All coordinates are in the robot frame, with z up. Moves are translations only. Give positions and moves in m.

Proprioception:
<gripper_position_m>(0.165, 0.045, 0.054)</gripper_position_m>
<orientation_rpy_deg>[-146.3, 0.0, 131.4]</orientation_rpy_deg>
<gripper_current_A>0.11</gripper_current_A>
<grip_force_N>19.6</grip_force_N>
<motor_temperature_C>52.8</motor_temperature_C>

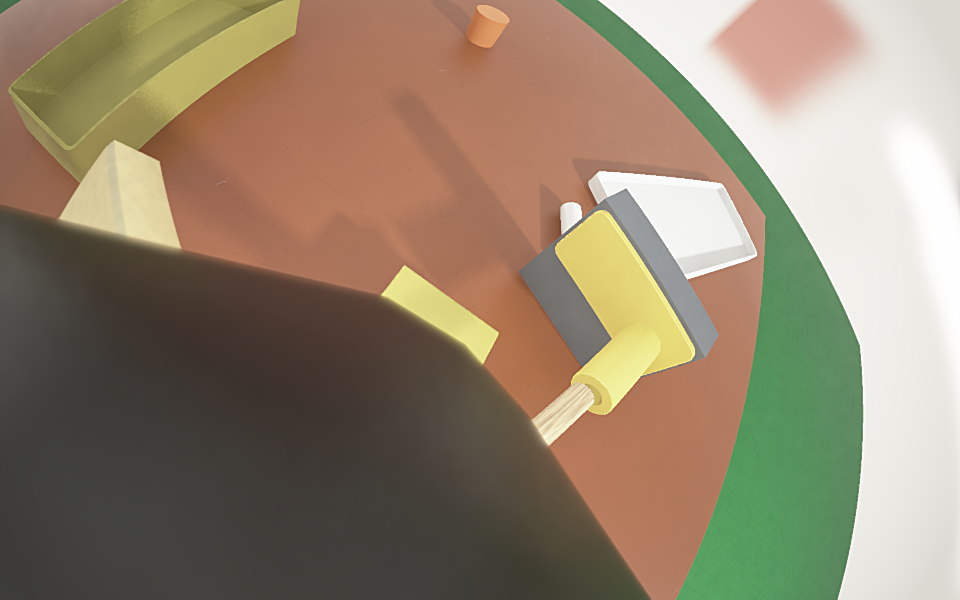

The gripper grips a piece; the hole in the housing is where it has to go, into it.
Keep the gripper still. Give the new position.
(0.165, 0.045, 0.054)
